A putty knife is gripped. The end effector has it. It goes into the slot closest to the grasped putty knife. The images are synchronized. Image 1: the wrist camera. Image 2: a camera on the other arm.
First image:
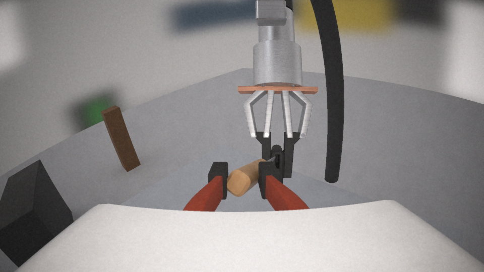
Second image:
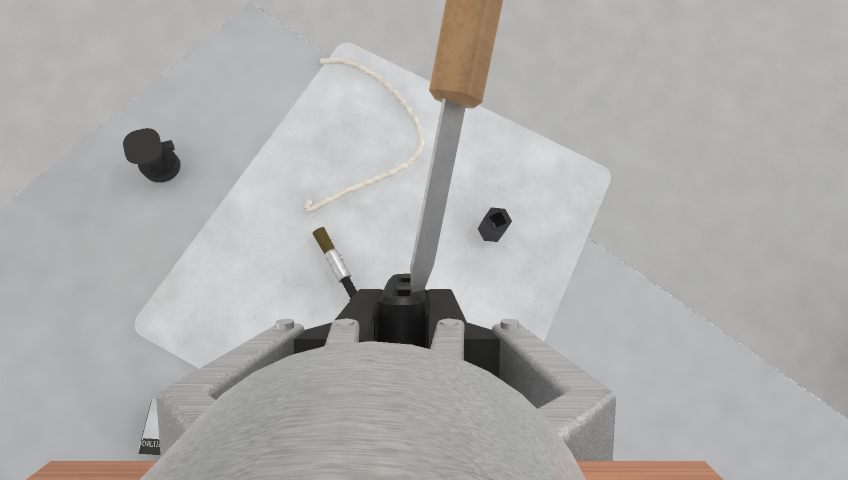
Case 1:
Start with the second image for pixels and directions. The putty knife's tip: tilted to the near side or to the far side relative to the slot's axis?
Far side
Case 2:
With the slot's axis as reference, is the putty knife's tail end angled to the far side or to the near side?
Near side
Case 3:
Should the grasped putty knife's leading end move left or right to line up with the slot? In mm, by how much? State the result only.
4 mm left
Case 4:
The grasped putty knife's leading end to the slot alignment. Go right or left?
Left
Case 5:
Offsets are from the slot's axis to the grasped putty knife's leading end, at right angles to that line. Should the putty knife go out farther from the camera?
Yes
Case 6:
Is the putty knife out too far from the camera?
No
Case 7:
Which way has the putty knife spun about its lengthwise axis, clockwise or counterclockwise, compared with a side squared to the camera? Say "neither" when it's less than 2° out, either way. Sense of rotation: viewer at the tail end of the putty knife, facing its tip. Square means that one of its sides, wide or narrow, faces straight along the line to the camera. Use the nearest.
Clockwise
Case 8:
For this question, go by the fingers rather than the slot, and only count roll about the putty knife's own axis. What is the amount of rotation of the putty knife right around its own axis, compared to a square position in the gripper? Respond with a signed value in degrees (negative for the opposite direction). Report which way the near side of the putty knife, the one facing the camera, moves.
-33
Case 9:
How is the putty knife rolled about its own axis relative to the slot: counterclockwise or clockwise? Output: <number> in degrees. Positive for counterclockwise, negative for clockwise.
-32
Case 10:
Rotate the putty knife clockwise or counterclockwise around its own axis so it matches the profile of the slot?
Counterclockwise
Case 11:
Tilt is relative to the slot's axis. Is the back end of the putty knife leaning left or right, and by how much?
Right, 11°
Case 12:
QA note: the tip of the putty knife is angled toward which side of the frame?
Left
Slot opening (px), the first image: (277, 162)
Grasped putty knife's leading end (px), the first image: (273, 160)
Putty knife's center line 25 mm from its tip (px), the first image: (269, 163)
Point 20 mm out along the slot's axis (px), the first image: (278, 166)
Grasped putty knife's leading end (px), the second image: (417, 291)
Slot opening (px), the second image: (403, 290)
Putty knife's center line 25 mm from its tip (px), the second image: (433, 211)
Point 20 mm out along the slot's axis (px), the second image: (403, 226)
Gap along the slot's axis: 0 mm
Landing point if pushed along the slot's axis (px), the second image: (417, 292)
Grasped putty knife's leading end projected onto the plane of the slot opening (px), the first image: (273, 160)
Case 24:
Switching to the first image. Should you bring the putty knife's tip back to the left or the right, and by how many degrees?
The left, 11°
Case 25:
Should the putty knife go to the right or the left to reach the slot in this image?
The right
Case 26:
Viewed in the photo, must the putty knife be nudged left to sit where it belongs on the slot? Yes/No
No
